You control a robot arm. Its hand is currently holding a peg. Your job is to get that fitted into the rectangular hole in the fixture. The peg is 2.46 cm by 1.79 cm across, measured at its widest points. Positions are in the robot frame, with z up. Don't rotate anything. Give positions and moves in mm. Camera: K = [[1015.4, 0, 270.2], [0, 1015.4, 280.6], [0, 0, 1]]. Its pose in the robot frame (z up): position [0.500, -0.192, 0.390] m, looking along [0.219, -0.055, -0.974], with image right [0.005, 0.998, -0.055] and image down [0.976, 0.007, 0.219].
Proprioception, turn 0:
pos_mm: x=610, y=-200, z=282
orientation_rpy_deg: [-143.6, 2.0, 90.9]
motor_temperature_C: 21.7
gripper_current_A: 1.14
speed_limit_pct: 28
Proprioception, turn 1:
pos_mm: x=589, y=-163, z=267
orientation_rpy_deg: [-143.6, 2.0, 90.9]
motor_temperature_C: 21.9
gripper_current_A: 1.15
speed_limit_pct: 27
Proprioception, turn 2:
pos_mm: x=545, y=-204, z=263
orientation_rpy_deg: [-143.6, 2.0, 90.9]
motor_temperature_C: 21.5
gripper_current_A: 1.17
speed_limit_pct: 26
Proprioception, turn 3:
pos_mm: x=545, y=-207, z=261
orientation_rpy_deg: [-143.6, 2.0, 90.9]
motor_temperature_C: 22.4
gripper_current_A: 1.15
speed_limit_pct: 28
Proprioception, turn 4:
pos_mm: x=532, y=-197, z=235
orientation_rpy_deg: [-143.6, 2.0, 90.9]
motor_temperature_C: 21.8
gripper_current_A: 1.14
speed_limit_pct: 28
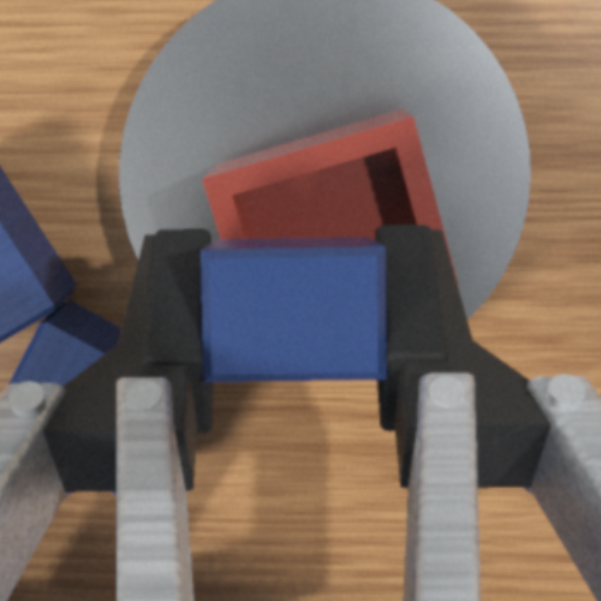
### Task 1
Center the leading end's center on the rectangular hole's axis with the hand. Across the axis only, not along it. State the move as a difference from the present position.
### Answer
x=-10, y=6, z=0
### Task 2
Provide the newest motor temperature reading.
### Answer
21.8 C
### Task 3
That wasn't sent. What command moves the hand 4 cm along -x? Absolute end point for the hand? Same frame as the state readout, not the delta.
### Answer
x=492, y=-197, z=235
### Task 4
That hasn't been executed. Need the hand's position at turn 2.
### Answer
x=545, y=-204, z=263
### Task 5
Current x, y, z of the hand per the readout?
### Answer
x=532, y=-197, z=235
